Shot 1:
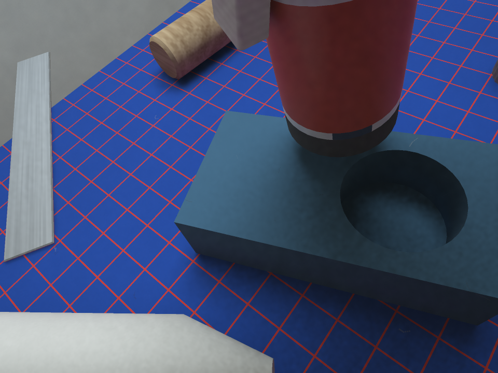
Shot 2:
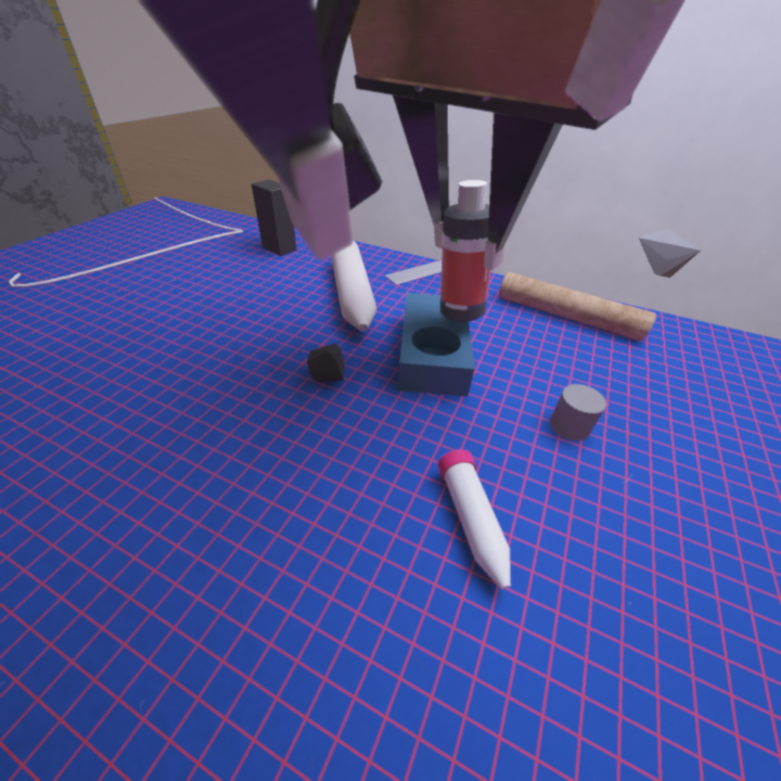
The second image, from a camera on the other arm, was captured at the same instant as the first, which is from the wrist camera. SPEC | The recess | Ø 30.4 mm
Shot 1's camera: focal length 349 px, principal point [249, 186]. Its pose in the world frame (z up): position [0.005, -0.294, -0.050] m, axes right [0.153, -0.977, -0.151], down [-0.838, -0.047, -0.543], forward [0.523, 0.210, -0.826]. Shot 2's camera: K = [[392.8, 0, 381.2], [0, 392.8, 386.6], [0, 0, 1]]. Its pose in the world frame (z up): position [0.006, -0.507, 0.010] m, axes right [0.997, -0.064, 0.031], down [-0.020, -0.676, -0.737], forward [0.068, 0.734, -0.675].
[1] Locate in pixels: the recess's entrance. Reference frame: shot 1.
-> [401, 196]

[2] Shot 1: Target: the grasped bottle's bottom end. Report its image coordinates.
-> [340, 117]

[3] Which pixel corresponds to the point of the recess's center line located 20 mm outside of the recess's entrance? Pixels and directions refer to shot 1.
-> [421, 146]

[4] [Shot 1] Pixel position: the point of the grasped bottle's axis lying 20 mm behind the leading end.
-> [337, 58]

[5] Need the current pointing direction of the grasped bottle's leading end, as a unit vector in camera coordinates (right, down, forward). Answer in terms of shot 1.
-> [0.25, 0.48, 0.84]

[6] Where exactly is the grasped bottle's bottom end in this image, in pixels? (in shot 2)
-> [462, 312]

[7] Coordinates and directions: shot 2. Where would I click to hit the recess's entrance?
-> [436, 340]

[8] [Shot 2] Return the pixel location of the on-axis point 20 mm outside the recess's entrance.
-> [440, 312]

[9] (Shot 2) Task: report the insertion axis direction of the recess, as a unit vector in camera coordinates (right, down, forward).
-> [-0.03, 0.74, 0.68]

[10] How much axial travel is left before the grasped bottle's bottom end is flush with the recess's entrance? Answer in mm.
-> 9.7 mm

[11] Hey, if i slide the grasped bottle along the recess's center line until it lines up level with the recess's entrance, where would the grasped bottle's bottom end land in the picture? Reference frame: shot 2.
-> [459, 325]

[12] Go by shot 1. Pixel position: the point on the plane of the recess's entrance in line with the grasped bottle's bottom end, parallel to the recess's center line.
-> [338, 140]

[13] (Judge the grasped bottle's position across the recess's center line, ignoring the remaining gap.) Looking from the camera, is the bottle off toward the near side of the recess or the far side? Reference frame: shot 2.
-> Far side

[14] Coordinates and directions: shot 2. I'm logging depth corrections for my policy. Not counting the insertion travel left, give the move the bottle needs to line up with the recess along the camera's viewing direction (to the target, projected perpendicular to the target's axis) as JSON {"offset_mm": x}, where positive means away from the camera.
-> {"offset_mm": -20.5}

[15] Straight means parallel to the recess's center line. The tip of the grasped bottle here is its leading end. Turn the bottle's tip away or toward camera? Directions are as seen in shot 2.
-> away

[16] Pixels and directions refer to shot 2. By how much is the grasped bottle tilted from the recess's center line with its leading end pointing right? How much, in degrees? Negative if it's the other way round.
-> +6

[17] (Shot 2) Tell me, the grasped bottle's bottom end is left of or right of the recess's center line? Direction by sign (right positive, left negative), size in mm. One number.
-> +12.9

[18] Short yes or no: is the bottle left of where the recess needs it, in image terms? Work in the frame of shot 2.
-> No
